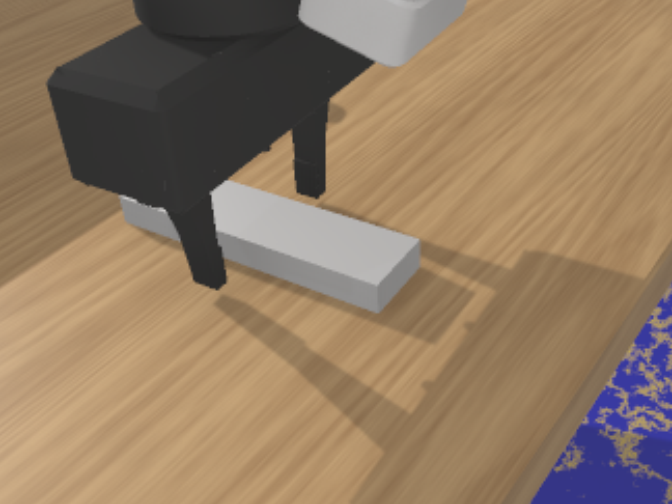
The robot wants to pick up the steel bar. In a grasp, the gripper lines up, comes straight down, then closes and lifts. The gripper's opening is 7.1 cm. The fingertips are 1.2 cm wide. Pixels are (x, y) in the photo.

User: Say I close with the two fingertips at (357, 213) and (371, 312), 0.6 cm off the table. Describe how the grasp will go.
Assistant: It swings in the fingers, since they grip too far from its center of mass.
